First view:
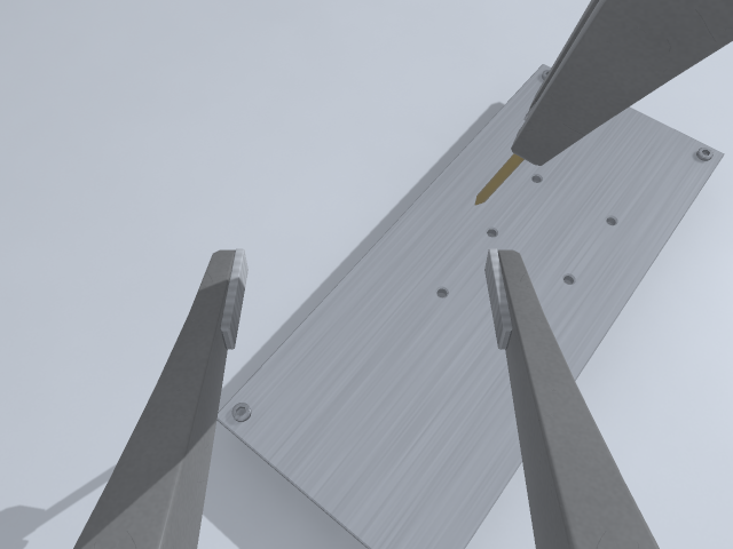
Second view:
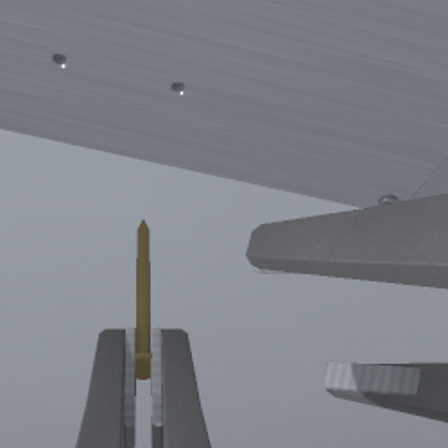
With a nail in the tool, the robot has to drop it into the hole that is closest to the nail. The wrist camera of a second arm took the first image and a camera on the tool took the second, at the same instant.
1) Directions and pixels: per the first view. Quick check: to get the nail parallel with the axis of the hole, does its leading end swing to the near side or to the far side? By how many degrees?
near side, 8°

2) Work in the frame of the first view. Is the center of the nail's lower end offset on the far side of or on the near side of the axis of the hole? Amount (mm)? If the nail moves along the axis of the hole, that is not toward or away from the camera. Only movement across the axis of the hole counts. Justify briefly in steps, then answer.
The first view: leading end at [475, 204], hole at [442, 292]
The second view: leading end at [143, 220], hole at [178, 88]
Let g be the gap along the axis, d the offset away from the first view's camera, and s the offset to the right in the first view
s ≈ 3.4 mm
In the first view it looks 23.5 mm out along the axis: 0.49 g + 0.87 d - 0.02 s = 23.5
In the second view it looks 26.3 mm out along the axis: 0.69 g + 0.15 d - 0.71 s = 26.3
Solving: g = 40.7 mm, d = 4.2 mm
=> far side, 4.2 mm

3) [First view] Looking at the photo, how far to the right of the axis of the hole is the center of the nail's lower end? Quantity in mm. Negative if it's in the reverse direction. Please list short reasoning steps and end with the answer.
Leading end at [475, 204], hole at [442, 292]
Gap along the axis ≈ 40.5 mm
Pushed straight in, it lands at [455, 282]
Its miss has a component of 11.1 px right
Scale that way ≈ 3.28 px/mm
Offset = 11.1 / 3.28 = 3.4 mm
=> 3.4

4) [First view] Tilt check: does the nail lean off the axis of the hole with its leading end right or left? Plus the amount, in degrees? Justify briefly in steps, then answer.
Leading end at [475, 204]
20 mm back along its center line: [509, 167]
If it were straight, that would be at [488, 152]
The difference has a component of 23.3 px right
At about 4.5 px/mm, that's 23.3 / 4.5 = 5.2 mm
Its back end leans asin(5.2 / 20) = 15° that way, so its leading end points left
=> left, 15°
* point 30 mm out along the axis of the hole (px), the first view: [453, 238]
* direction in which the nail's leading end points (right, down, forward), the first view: [-0.22, 0.31, 0.92]
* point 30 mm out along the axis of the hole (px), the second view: [169, 189]
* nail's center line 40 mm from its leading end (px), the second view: [143, 361]
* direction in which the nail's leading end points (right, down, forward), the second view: [0.00, -0.73, 0.68]
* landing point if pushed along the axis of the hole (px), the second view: [157, 79]

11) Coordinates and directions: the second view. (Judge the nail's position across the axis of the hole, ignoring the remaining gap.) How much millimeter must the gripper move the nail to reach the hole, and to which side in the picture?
5.0 mm to the right

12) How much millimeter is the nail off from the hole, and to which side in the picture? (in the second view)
5.0 mm to the left
